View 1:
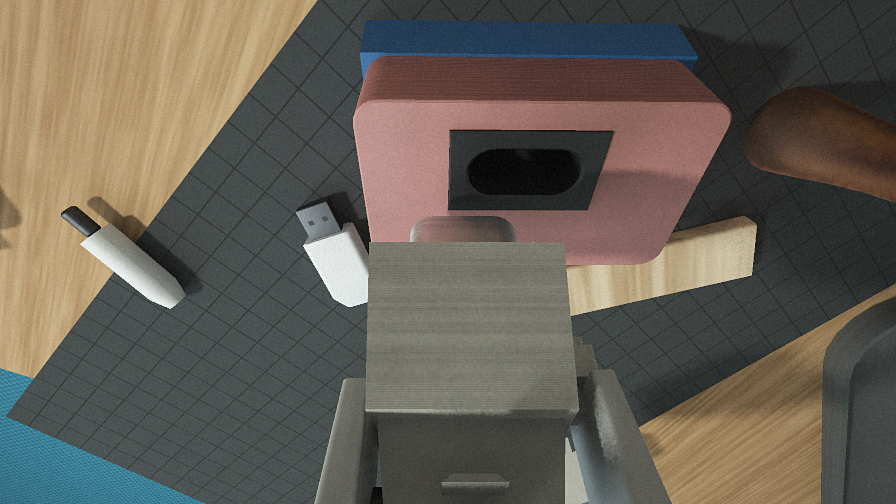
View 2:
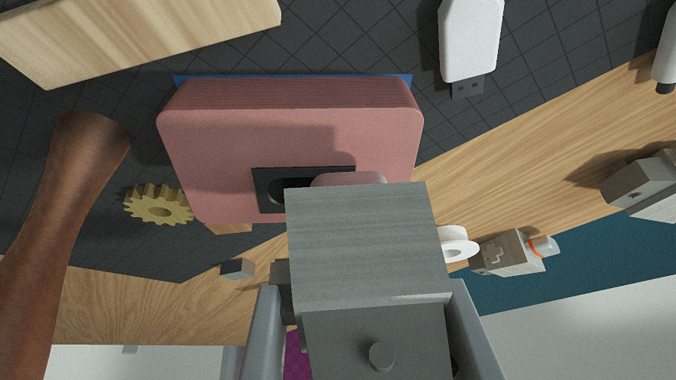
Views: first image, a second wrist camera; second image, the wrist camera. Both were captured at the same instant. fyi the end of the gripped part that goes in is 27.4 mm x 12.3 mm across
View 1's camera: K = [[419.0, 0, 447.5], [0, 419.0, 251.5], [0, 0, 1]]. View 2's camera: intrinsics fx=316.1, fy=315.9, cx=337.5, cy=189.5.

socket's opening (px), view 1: (524, 175)
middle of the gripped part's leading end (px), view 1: (462, 232)
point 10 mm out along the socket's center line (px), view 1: (531, 199)
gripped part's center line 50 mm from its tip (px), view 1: (469, 425)
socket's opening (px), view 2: (305, 192)
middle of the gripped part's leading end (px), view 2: (348, 184)
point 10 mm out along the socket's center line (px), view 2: (304, 210)
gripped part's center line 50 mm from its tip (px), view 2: (369, 317)
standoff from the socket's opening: 9.3 mm
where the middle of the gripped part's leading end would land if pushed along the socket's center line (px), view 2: (346, 168)
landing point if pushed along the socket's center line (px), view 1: (461, 209)

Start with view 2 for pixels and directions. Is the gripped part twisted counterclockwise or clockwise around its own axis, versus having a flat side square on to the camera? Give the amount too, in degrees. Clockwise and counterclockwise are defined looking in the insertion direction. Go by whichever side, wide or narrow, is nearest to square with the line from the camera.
clockwise, 8 deg

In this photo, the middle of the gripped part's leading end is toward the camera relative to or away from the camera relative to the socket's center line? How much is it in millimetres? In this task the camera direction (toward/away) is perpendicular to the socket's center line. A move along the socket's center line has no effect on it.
toward, 11.4 mm

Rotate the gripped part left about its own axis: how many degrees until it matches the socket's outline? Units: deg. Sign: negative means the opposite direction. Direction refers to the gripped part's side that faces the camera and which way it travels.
-1

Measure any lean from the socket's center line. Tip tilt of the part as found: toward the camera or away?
As found, the tip is tilted 2° away from the camera.

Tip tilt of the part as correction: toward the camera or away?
As correction, the tip should be tilted 2° toward the camera.

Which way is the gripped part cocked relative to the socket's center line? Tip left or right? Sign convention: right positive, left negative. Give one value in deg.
-1

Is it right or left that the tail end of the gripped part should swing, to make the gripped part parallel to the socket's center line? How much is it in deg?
left, 1 deg
